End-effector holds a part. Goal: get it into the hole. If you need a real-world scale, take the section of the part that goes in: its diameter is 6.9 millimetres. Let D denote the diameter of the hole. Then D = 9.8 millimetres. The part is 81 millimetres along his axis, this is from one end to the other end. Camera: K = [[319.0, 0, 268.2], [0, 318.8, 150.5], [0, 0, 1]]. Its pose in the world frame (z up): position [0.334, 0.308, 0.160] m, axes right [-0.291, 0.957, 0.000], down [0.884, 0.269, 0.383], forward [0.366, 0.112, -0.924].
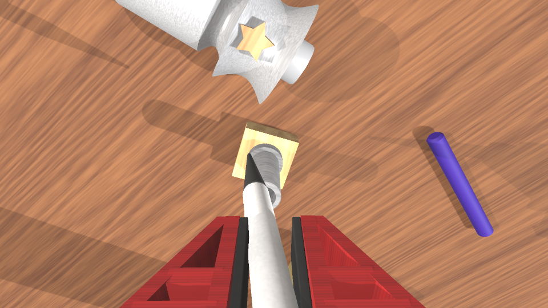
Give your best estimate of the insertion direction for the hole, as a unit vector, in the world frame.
[0.00, 0.00, -1.00]
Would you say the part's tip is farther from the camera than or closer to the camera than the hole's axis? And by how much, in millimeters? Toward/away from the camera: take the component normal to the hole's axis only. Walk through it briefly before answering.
Tip at (249, 154), hole at (263, 197)
Gap along the axis ≈ 4.0 mm
Pushed straight in, it lands at (249, 150)
Its miss has a component of 45.4 px closer to the camera
Scale that way ≈ 2.3 px/mm
Offset = 45.4 / 2.3 = 19.7 mm
Answer: closer, 19.7 mm
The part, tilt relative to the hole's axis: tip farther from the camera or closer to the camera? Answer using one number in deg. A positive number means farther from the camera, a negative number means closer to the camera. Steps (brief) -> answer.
Tip at (249, 154)
50 mm back along its center line: (262, 231)
If it were straight, that would be at (236, 244)
The difference has a component of 12.8 px closer to the camera
At about 3.72 px/mm, that's 12.8 / 3.72 = 3.4 mm
Its tail end leans asin(3.4 / 50) = 4° that way, so its tip points farther from the camera
Answer: 4
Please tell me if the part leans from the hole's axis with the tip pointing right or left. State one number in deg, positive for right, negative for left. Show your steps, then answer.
Tip at (249, 154)
50 mm back along its center line: (262, 231)
If it were straight, that would be at (236, 244)
The difference has a component of 24.9 px right
At about 4.55 px/mm, that's 24.9 / 4.55 = 5.5 mm
Its tail end leans asin(5.5 / 50) = 6° that way, so its tip points left
Answer: -6
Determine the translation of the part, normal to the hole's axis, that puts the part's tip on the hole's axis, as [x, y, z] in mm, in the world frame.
[17.9, 10.9, 0.0]
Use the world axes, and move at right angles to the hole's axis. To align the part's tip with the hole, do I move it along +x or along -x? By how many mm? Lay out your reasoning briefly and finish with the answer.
Move right ≈ 6.8 mm, along [-0.21, 0.98, 0.00]
Move farther from the camera ≈ 19.8 mm, along [0.98, 0.21, 0.00]
x: 6.8 × -0.21 + 19.8 × 0.98 = 18.0 mm
Answer: +x, 18.0 mm
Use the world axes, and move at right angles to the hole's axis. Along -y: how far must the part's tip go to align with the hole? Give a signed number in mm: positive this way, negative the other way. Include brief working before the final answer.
Move right ≈ 6.8 mm, along [-0.21, 0.98, 0.00]
Move farther from the camera ≈ 19.8 mm, along [0.98, 0.21, 0.00]
y: 6.8 × 0.98 + 19.8 × 0.21 = 10.8 mm
Answer: -10.8
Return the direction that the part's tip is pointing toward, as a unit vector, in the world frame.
[0.09, -0.09, -0.99]
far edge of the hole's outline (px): (262, 207)
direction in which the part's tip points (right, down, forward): [-0.11, -0.32, 0.94]
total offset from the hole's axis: 20.9 mm
